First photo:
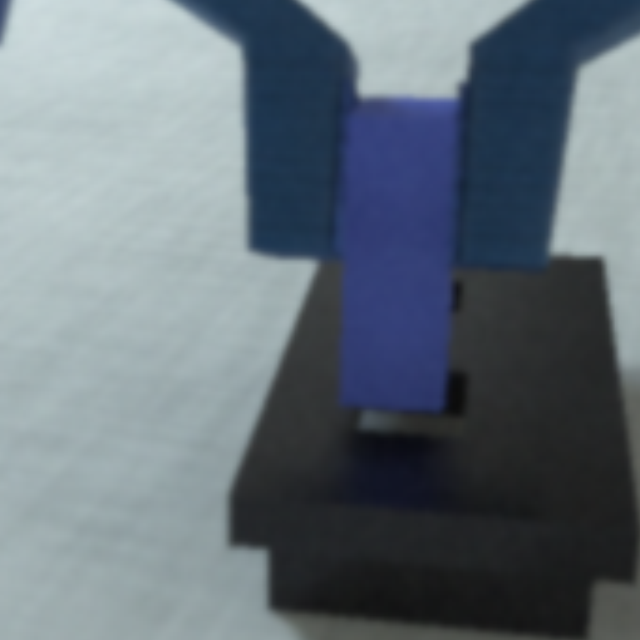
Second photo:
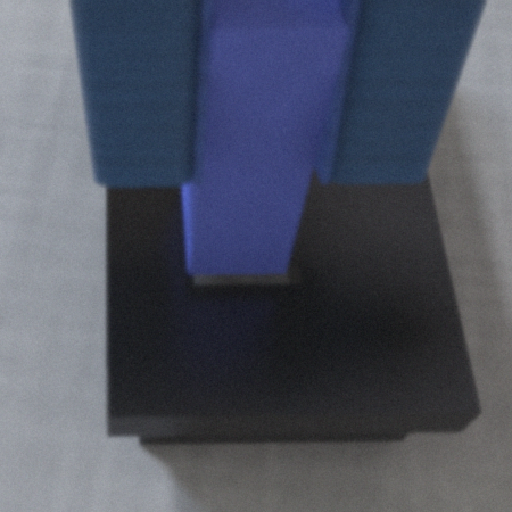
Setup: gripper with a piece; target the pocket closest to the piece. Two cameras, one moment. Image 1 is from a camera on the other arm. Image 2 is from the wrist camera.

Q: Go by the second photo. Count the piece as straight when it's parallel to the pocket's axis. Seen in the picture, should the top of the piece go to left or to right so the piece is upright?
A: right

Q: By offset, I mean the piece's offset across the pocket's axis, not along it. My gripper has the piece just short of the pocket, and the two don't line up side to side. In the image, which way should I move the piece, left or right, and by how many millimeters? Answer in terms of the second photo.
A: Right, 1.3 mm

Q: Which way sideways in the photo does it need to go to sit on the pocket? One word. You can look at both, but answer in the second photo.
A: right

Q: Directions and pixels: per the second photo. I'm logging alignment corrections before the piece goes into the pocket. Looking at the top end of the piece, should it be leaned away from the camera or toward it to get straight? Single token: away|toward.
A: toward

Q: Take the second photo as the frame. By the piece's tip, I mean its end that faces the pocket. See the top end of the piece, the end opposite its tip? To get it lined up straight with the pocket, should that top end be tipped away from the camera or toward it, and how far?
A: Toward the camera, 6 degrees.

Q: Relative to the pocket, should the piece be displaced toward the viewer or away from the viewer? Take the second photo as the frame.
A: Away from the viewer

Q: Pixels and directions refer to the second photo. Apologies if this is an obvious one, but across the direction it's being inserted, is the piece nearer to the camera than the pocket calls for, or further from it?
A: nearer
